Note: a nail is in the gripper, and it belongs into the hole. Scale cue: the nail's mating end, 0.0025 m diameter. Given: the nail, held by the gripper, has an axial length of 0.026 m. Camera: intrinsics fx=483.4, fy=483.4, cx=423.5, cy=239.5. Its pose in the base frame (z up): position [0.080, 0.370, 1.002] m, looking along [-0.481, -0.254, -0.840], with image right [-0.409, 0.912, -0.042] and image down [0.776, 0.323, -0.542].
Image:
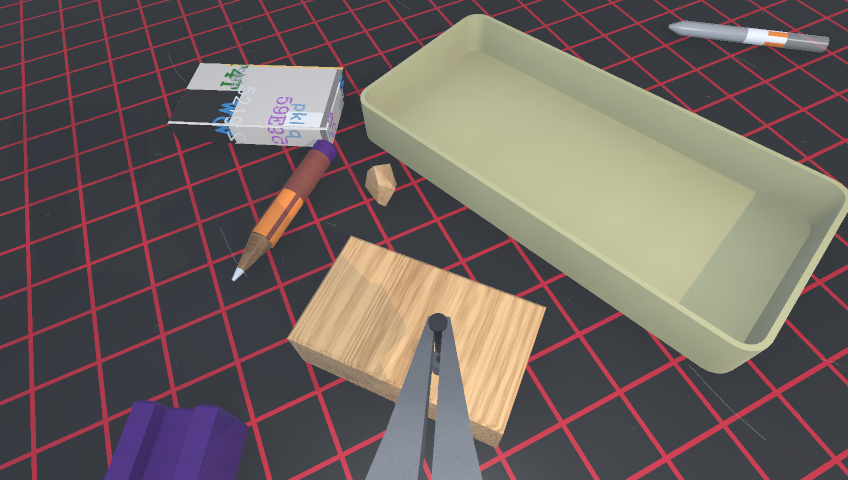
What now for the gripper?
It's lined up and straight, so push it straight in.

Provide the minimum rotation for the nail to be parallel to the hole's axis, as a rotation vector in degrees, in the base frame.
[0, 0, 0]

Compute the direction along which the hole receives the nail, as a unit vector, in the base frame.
[0.00, 0.00, -1.00]

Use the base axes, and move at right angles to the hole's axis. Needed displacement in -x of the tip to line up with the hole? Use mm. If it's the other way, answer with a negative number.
0.1

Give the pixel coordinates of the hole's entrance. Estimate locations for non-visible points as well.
(439, 358)

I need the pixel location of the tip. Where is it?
(439, 353)

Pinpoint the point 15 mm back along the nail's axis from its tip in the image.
(438, 336)

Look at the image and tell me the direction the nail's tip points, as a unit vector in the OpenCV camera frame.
[0.04, 0.54, 0.84]

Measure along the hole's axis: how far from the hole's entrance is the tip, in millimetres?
5.7 mm

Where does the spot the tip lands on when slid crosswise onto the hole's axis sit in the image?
(439, 352)

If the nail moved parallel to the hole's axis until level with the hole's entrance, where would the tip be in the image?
(439, 359)
